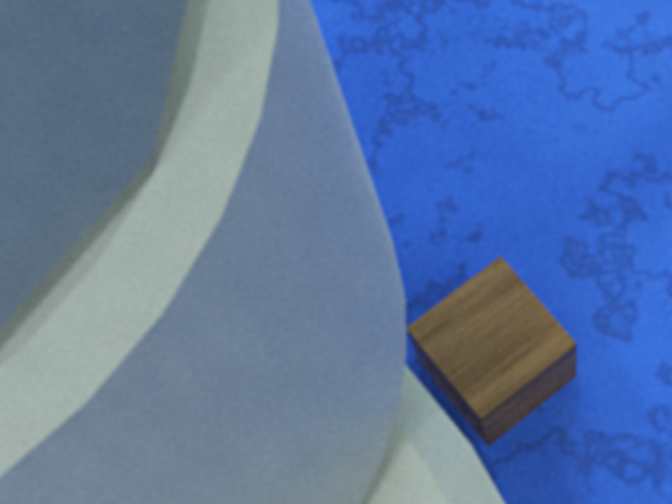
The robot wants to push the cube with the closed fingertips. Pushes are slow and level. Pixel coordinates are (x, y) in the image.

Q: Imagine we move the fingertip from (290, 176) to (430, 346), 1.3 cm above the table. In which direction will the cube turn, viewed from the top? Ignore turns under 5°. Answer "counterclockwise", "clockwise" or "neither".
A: counterclockwise
